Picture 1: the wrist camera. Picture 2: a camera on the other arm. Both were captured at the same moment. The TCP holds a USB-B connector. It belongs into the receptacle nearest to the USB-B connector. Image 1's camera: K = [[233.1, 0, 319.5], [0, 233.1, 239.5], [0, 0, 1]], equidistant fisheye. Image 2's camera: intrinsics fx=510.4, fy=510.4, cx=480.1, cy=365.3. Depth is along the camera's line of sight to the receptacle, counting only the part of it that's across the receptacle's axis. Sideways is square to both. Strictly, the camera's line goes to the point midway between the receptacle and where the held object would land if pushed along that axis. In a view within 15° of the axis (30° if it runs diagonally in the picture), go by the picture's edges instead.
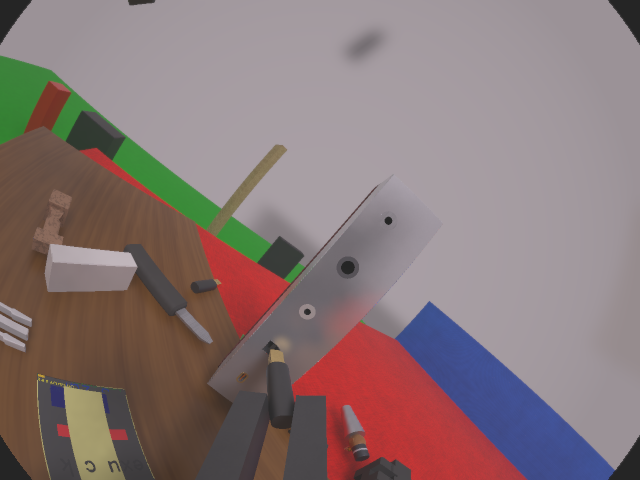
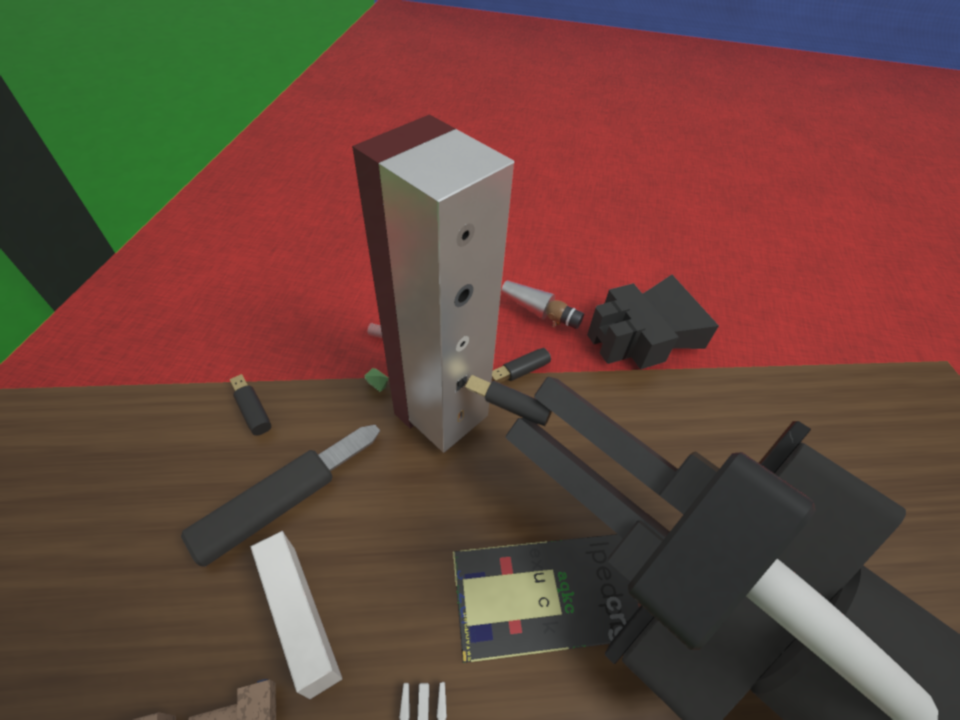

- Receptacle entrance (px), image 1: [271, 348]
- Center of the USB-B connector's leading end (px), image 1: [275, 354]
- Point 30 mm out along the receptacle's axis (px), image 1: [258, 379]
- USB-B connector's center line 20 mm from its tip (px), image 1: [278, 380]
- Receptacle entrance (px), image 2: [461, 383]
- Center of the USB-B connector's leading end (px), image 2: [469, 382]
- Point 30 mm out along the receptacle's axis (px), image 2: [502, 417]
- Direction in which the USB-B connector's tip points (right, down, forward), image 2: [-0.89, -0.38, 0.26]
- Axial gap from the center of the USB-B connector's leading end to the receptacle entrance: 2.3 mm
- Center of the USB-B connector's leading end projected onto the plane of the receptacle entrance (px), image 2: [466, 379]
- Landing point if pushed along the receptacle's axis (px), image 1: [276, 352]
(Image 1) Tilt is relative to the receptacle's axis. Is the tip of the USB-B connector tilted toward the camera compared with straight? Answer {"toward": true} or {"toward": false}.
{"toward": true}
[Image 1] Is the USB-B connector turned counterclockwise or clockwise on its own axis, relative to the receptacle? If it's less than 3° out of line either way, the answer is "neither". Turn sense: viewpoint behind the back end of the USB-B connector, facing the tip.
Counterclockwise
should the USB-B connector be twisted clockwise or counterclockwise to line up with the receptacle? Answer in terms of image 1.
clockwise
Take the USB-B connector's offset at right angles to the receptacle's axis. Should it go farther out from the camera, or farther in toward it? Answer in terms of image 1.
Farther in toward the camera, 1.3 mm.
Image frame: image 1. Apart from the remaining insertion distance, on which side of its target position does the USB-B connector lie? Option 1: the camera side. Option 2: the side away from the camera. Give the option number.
2
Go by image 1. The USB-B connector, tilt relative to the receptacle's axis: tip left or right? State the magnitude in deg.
16° left
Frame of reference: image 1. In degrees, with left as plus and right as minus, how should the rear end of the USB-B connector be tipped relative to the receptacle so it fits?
+16°
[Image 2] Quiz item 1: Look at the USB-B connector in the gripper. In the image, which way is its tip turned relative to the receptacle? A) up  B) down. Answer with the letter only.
B
